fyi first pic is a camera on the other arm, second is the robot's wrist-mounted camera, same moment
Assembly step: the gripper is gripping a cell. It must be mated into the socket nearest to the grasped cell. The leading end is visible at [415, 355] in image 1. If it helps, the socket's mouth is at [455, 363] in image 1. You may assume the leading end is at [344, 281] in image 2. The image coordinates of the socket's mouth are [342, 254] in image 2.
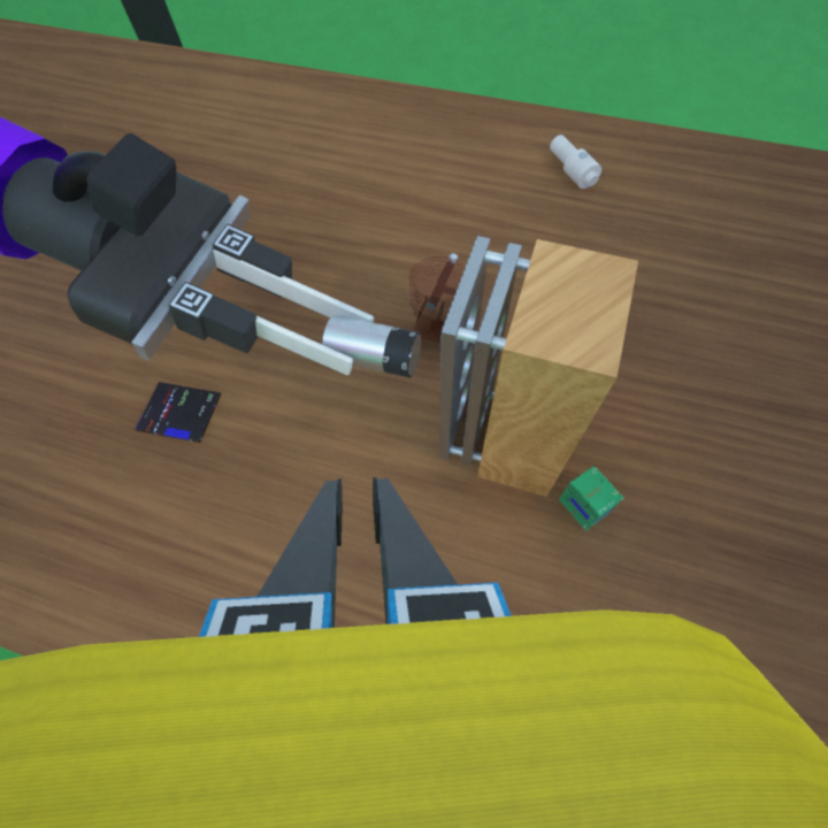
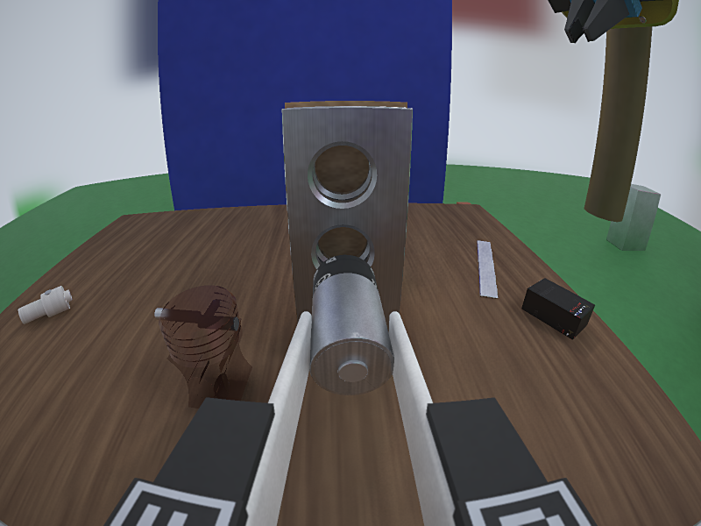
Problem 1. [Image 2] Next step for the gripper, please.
Swing the cell's tail end 2.0 deg to the left, pivoting on its leading end. Move the cell 1 mm toward the viewer. Then guide it straight in.
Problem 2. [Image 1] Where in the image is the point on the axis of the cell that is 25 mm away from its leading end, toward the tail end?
[372, 346]
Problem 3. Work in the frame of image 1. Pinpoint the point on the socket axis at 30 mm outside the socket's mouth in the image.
[403, 350]
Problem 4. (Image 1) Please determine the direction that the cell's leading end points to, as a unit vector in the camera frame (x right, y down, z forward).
[0.96, 0.22, -0.18]
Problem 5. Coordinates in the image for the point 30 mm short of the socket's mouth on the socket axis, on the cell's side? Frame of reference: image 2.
[343, 287]
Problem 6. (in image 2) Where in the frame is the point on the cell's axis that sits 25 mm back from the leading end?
[347, 318]
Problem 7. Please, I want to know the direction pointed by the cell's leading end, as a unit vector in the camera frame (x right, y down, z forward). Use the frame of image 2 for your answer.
[-0.07, -0.49, 0.87]
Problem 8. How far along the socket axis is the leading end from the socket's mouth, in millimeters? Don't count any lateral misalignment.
23 mm
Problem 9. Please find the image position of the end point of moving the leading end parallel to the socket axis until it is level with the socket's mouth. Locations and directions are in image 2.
[343, 257]
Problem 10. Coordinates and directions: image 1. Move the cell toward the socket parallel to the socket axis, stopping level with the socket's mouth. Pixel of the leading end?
[455, 365]
